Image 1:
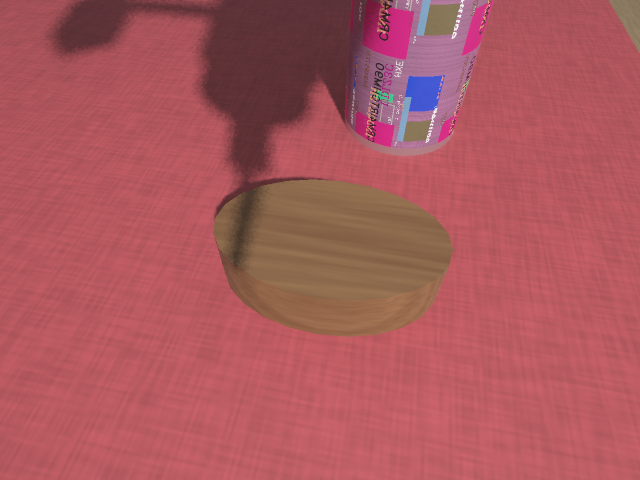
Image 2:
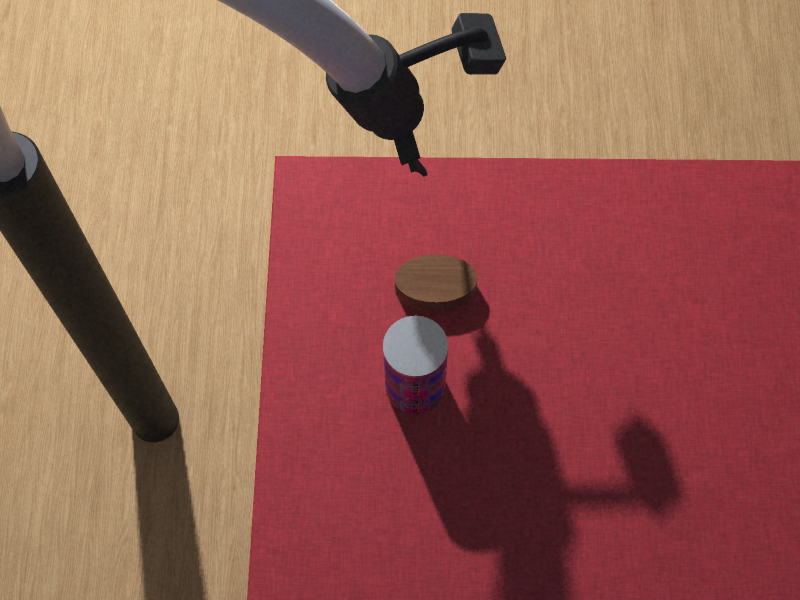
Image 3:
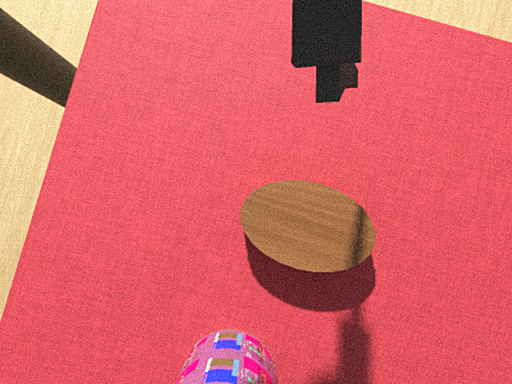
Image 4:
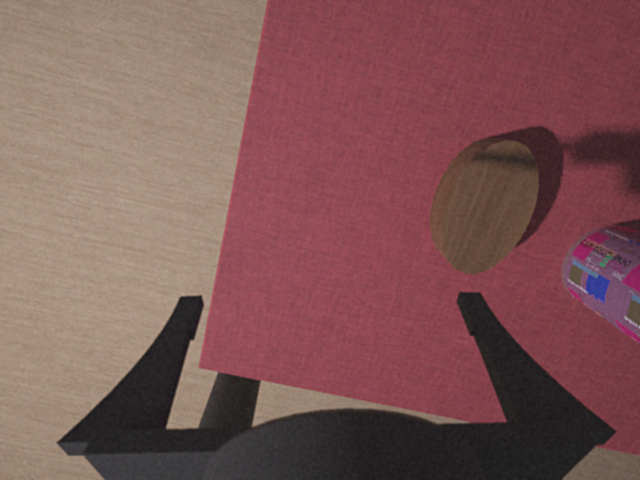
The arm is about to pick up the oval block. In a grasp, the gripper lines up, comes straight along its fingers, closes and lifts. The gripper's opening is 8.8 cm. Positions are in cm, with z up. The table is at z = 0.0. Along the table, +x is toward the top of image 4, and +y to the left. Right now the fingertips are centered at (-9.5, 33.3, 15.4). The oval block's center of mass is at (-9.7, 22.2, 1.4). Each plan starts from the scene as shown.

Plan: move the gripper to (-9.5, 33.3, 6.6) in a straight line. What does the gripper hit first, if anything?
Nothing

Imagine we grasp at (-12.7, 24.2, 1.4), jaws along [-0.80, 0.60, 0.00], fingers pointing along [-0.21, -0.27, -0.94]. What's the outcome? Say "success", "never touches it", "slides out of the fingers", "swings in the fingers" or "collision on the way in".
collision on the way in

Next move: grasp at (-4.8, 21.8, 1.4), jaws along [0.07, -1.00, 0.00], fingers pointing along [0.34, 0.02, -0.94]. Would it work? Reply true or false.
false

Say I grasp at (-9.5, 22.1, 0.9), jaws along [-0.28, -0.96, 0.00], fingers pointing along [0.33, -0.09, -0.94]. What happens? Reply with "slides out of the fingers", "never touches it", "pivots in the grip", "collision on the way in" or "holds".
holds

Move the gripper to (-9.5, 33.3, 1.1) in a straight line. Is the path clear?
Yes.

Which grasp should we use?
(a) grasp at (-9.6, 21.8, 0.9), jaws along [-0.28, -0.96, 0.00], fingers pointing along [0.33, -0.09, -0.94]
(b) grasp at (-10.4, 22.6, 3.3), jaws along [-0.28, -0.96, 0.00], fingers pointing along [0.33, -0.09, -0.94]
(a)

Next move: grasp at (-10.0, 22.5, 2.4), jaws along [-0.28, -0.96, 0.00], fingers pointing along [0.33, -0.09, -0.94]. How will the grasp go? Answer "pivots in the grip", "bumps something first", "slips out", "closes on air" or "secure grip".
secure grip

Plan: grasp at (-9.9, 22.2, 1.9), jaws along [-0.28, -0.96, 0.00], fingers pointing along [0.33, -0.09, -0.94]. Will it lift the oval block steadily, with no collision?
Yes

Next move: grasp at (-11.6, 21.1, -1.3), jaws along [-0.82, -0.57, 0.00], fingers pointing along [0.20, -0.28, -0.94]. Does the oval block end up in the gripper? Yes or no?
No

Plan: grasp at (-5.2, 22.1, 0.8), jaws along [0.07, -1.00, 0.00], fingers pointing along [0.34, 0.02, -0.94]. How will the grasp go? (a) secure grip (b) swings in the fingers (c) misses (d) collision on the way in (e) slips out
e

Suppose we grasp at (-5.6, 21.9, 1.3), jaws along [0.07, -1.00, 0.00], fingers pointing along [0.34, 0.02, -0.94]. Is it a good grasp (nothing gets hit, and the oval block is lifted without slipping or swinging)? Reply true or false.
false

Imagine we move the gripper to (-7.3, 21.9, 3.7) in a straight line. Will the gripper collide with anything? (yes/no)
no

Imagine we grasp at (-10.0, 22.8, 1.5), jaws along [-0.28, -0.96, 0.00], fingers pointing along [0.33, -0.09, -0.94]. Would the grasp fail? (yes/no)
no

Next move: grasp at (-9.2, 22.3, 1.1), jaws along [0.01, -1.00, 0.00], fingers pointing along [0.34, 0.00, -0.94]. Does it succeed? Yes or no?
Yes
